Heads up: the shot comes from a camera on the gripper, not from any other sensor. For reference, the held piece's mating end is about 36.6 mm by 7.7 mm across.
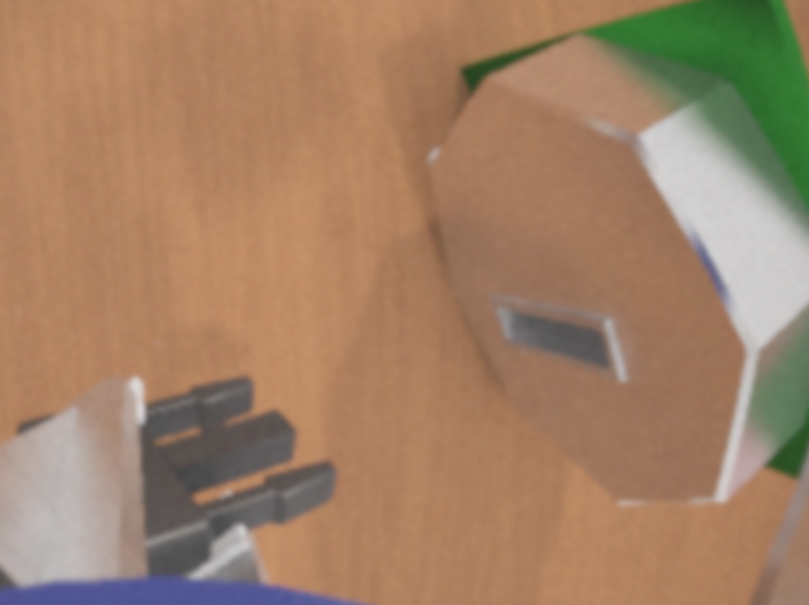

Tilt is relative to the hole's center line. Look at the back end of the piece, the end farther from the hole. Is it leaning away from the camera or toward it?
Toward it

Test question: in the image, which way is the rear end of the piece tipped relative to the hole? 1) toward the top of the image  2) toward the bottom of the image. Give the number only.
1

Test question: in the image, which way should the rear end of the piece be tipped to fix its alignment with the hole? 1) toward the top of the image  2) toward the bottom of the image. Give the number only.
2

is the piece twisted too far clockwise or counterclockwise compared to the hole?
clockwise

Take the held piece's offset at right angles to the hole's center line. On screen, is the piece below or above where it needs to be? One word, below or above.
above

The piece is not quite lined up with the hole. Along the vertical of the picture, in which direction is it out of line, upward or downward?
Upward

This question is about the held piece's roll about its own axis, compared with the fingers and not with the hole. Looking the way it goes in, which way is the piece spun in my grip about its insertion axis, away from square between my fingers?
Clockwise
